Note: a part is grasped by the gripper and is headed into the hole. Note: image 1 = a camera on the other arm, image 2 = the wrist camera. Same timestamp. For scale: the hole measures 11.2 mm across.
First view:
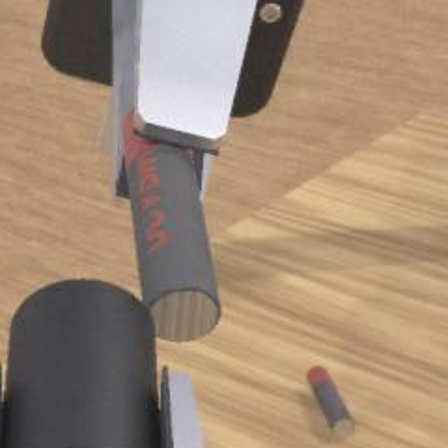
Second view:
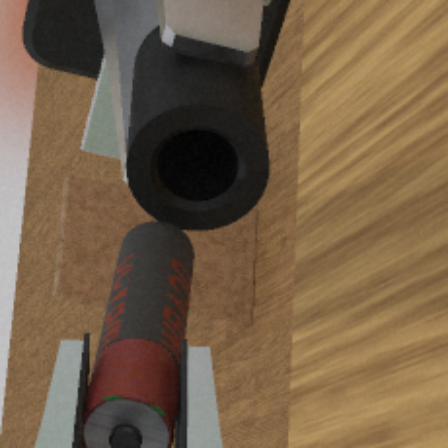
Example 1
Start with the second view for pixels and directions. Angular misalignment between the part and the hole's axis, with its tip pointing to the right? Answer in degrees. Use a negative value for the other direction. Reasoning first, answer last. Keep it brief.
Tip at (157, 253)
30 mm back along its center line: (137, 368)
If it were straight, that would be at (152, 384)
The difference has a component of 15.0 px to the left
At about 8.28 px/mm, that's 15.0 / 8.28 = 1.8 mm
Its tail end leans asin(1.8 / 30) = 3° that way, so its tip points to the right
=> 3
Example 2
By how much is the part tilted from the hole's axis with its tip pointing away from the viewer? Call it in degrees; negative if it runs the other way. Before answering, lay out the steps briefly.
If it were straight, the part would be seen about 32° from end-on
It's seen about 28° from end-on
Its tail end leans 32 - 28 = 4° toward the viewer, so its tip points away from the viewer
=> 4
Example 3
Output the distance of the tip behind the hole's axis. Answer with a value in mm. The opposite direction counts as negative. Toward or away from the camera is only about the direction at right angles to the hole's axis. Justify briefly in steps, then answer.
The second view: tip at (157, 253), hole at (197, 169)
The first view: tip at (183, 317), hole at (82, 335)
Let g be the gap along the axis, d the offset away from the second view's camera, and s the offset to the right in the second view
s ≈ -5.5 mm
In the second view it looks 11.7 mm out along the axis: 0.48 g + 0.88 d + 0.03 s = 11.7
In the first view it looks 2.8 mm out along the axis: 0.65 g - 0.18 d - 0.73 s = 2.8
Solving: g = 1.6 mm, d = 12.6 mm
=> 12.6
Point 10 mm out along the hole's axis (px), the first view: (83, 289)
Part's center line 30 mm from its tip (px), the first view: (162, 179)
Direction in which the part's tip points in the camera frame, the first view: [0.08, 0.67, -0.74]
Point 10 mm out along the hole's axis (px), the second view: (198, 206)
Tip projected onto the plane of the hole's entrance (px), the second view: (157, 247)
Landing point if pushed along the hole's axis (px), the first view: (183, 324)
